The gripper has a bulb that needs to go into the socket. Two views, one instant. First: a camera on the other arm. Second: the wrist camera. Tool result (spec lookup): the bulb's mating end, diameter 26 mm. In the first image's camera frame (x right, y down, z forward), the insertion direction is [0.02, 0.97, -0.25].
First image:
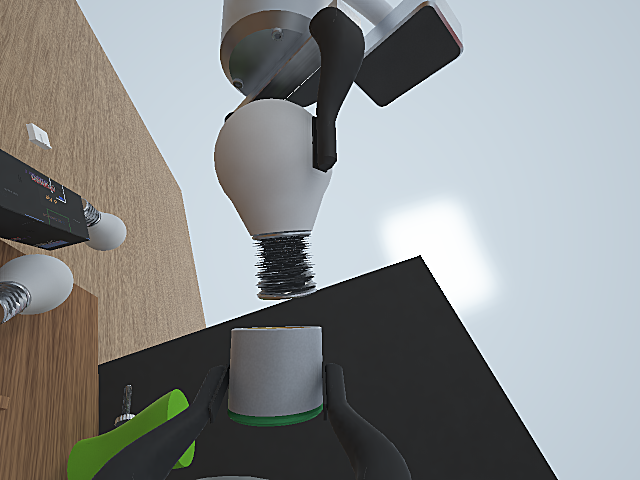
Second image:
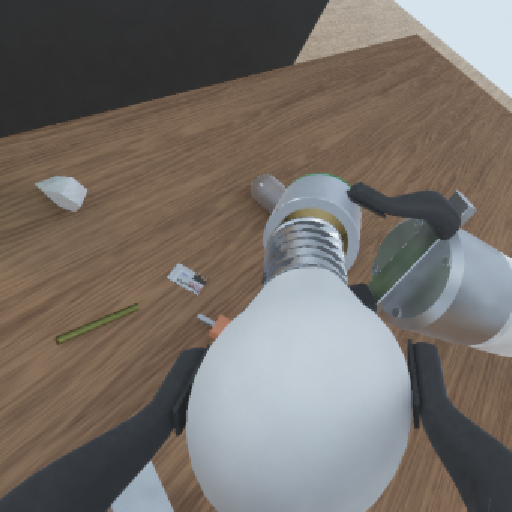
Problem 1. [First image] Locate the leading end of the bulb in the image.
[287, 294]
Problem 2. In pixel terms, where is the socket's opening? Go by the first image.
[277, 327]
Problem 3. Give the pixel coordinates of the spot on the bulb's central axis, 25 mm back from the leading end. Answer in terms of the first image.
[282, 235]
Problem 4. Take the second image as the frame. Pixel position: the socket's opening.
[311, 242]
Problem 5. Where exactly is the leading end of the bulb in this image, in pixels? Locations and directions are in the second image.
[305, 246]
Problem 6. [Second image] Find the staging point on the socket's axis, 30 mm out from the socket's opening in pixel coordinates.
[298, 285]
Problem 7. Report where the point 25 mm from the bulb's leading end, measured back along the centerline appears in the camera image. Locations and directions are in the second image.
[305, 300]
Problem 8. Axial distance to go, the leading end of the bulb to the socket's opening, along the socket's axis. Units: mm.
13.4 mm
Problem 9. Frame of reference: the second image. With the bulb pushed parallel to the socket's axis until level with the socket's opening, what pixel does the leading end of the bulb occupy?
[310, 229]
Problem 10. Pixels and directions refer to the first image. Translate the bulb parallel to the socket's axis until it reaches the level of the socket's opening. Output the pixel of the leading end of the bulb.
[287, 327]
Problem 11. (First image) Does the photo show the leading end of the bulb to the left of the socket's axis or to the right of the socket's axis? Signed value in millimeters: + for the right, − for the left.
4.0
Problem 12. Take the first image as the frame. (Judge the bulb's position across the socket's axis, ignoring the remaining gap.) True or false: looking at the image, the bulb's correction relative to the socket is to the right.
False
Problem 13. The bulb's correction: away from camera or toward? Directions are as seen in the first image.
Toward the camera.
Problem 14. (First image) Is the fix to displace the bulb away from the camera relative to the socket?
No
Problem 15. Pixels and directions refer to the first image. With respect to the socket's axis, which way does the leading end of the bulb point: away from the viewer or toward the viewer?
Away
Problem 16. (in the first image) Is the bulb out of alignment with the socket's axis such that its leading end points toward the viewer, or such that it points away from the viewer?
Away
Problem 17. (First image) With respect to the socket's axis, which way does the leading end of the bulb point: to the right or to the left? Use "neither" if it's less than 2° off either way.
Right
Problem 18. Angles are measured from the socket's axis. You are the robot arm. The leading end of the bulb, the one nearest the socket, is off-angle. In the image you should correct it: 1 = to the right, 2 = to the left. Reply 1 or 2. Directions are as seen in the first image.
2
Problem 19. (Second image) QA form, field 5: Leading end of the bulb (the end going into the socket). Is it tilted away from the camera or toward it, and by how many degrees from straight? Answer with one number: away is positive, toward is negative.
-9.4°
